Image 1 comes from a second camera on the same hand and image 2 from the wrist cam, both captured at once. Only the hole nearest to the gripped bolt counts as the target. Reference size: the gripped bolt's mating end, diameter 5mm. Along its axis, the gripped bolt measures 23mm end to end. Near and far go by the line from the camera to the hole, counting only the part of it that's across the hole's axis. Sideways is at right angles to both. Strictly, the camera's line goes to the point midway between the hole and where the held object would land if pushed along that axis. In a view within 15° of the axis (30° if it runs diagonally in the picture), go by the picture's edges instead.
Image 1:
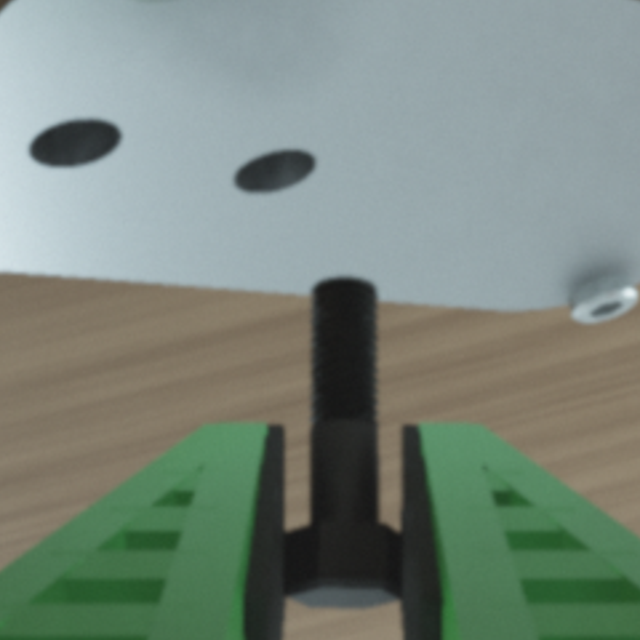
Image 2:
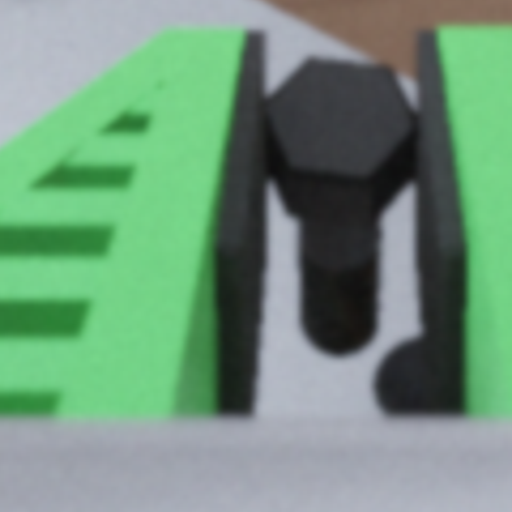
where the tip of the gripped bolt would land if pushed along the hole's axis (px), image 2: [382, 396]
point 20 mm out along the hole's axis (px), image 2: [341, 234]
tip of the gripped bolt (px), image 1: [344, 288]
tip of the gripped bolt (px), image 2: [339, 322]

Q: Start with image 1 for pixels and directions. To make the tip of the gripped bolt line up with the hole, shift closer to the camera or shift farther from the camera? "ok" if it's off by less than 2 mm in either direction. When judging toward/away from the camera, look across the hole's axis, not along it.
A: ok
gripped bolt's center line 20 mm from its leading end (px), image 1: [344, 560]
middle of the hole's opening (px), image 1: [274, 172]
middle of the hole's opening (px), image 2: [420, 380]

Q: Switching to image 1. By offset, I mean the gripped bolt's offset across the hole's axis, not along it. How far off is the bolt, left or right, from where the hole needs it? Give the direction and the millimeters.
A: 2.6 mm right

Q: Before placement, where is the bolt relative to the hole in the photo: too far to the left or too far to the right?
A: It's too far to the right.
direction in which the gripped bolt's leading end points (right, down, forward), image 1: [0.00, -0.94, 0.35]
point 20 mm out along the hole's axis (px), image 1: [342, 415]
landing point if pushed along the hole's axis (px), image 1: [307, 159]
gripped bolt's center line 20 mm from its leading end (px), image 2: [339, 143]

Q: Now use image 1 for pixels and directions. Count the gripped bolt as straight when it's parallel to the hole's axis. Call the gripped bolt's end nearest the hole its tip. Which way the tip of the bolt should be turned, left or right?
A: It should be turned to the left.

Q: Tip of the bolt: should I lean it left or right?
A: Left.
